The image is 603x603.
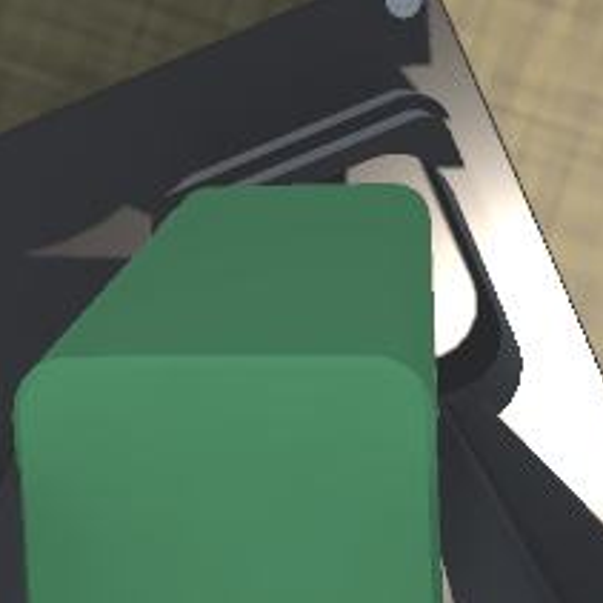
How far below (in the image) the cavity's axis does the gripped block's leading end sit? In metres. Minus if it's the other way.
-0.005
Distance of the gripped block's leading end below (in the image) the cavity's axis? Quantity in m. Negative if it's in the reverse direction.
-0.005
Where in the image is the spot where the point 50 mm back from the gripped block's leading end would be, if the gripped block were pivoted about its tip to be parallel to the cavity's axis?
x=302, y=438
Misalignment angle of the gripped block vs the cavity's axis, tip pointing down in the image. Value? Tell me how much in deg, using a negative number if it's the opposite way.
-5.1
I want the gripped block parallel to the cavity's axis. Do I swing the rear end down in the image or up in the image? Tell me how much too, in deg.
Up, 5.1°
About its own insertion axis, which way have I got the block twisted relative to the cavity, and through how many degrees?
Clockwise, through 20.8 degrees.
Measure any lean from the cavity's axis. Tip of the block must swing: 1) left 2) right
1
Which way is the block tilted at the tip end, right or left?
Right
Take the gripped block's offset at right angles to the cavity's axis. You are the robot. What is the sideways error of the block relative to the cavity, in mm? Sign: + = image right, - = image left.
-5 mm
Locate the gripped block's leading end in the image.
x=306, y=308
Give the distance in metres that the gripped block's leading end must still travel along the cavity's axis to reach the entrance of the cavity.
Hard to tell from nearly end-on: roughly 0.008 to 0.026 m. A side view would help.
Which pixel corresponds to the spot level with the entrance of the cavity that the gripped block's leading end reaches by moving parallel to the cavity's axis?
x=307, y=278
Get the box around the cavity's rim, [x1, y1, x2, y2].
[168, 134, 542, 506]
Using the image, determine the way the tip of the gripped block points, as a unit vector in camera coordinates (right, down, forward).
[0.14, -0.08, 0.99]
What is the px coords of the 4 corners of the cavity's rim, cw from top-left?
x=168, y=244, x=429, y=134, x=542, y=399, x=278, y=506
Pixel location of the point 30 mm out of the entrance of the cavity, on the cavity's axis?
x=362, y=378
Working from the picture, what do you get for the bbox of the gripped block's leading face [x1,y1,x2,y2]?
[181, 186, 433, 427]
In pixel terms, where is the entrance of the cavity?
x=353, y=321
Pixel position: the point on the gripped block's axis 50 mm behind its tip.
x=245, y=502
